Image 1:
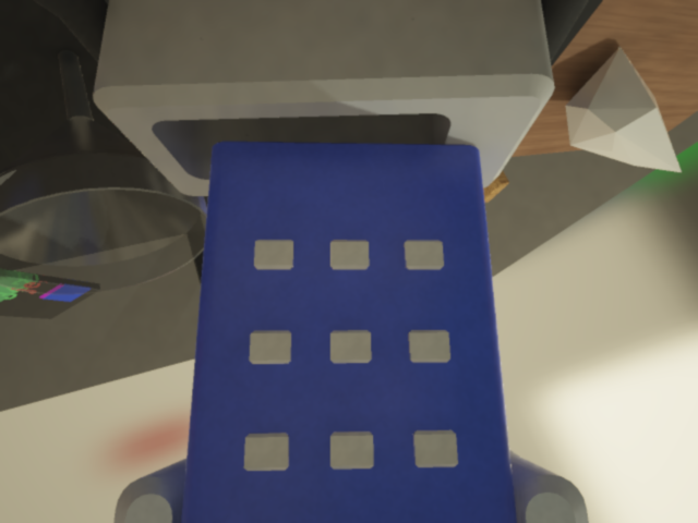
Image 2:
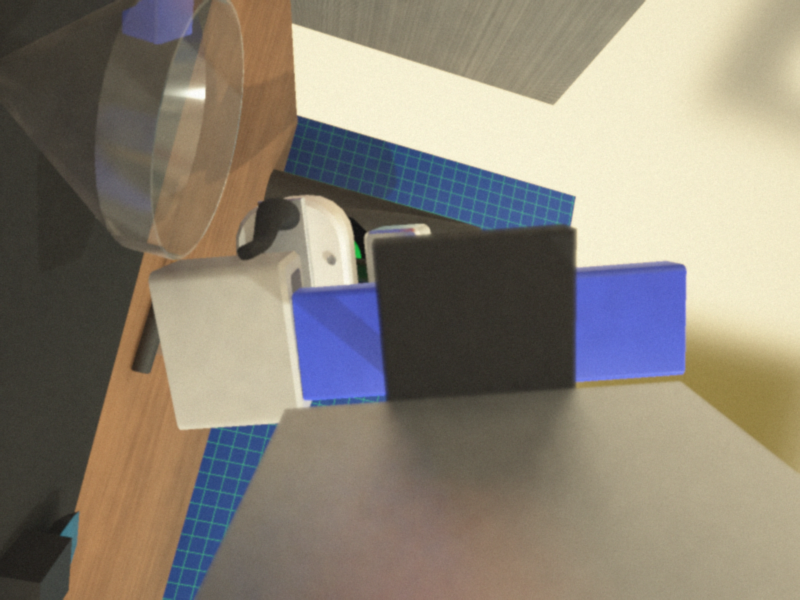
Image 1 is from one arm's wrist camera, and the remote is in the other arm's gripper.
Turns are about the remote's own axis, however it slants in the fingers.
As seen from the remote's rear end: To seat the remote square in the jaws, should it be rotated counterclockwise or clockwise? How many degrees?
counterclockwise, 4°
